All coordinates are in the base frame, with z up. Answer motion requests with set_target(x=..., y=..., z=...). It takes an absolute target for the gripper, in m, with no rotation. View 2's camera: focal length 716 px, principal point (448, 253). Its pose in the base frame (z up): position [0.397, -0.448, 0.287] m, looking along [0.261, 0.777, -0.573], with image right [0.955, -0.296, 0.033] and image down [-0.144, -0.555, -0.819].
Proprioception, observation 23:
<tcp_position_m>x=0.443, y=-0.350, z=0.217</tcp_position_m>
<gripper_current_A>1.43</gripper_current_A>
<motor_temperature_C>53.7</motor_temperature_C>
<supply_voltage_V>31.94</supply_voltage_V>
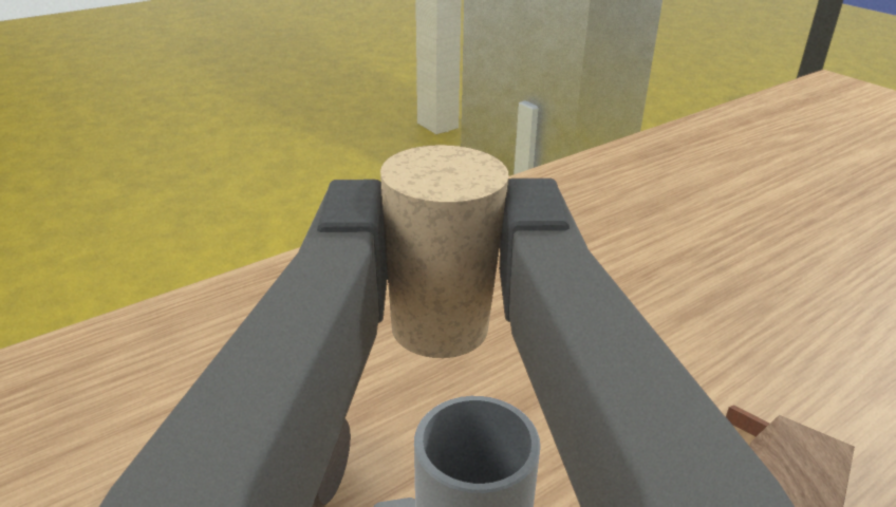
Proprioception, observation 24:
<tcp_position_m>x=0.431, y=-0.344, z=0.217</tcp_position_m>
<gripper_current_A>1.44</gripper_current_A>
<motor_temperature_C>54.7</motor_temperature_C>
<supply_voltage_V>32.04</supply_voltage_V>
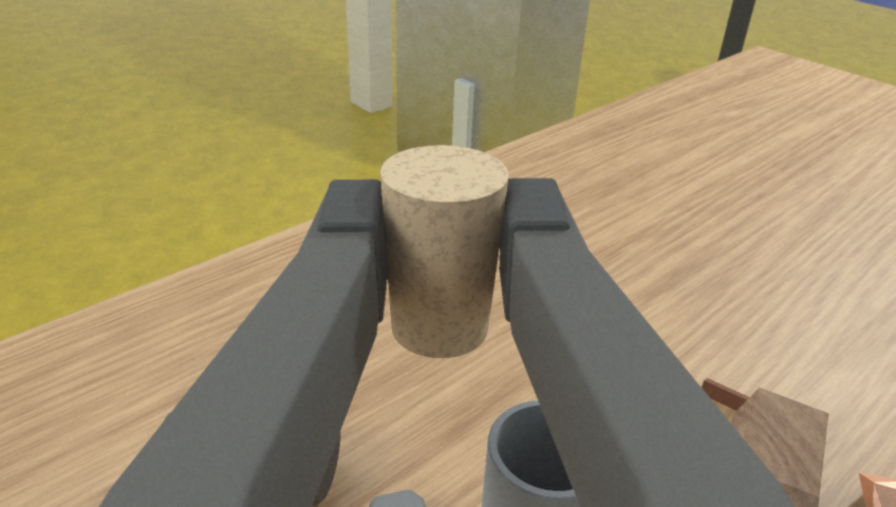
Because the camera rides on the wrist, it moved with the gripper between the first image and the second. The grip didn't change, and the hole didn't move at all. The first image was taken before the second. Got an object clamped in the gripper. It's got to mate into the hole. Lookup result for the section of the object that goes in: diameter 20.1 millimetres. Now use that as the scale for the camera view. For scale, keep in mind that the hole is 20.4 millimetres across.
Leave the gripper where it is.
set_target(x=0.431, y=-0.344, z=0.217)
